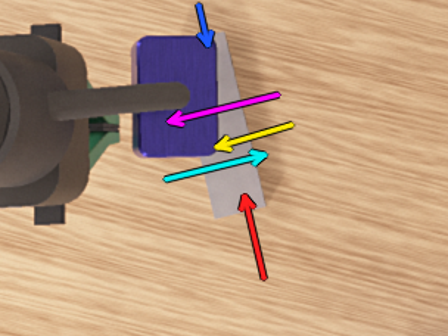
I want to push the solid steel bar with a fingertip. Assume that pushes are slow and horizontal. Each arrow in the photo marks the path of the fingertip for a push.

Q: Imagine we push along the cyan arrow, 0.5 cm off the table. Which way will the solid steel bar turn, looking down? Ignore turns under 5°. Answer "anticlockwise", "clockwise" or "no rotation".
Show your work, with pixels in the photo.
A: The push goes from [166, 179] to [264, 155].
In the photo, it goes mostly right.
The center of mass is at [220, 124].
The push's line passes below the center of mass.
Pushing right, below the center of mass, turns it counterclockwise.
Answer: anticlockwise
